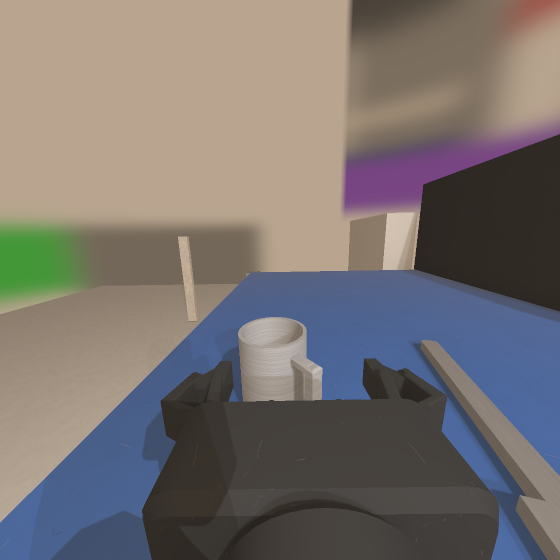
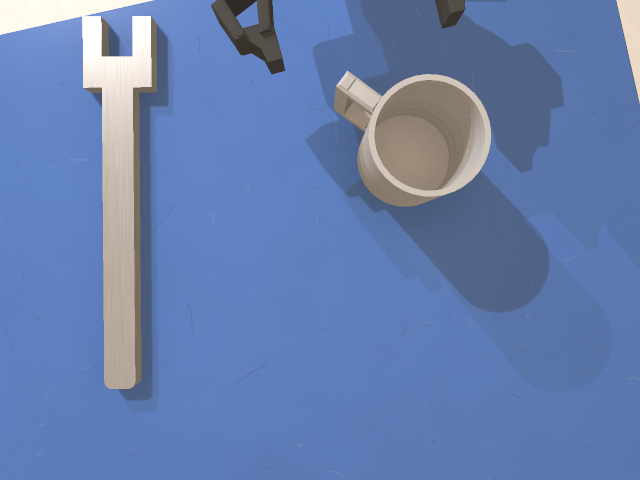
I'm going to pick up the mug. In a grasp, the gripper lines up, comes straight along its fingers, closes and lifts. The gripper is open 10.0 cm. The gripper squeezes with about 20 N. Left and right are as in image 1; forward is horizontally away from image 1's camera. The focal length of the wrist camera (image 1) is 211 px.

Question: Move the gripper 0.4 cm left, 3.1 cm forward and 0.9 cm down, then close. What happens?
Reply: It's held firmly, and lifts cleanly.

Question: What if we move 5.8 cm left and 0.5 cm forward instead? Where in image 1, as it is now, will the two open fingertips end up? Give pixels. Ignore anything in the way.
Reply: [160, 371] and [286, 369]

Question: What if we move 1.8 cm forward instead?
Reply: [237, 360] and [354, 357]
